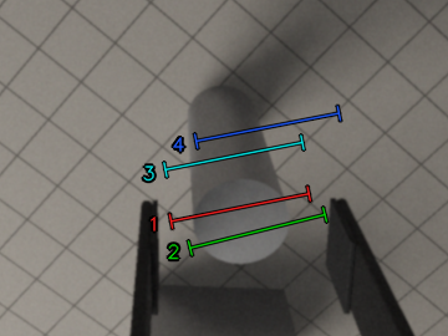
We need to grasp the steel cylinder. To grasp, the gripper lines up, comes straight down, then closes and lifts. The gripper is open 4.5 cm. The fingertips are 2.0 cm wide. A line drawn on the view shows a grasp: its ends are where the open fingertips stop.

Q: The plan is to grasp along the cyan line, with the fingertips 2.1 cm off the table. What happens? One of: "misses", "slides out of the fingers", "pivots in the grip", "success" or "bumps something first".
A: success
